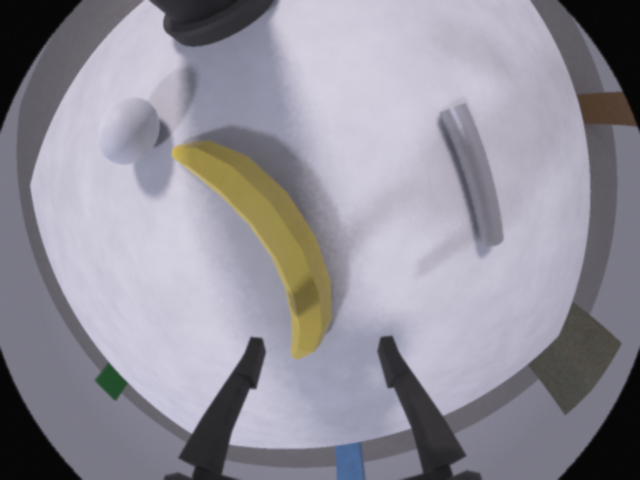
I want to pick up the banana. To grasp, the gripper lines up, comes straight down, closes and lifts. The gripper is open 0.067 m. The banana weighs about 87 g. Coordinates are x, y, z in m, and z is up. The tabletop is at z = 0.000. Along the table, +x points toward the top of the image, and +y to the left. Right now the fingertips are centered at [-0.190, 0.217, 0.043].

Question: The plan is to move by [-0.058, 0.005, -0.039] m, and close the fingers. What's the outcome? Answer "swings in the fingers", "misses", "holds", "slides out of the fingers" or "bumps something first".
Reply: slides out of the fingers

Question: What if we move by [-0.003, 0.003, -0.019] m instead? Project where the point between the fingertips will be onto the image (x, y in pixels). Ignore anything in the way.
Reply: [316, 328]

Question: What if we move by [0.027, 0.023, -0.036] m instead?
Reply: [287, 278]
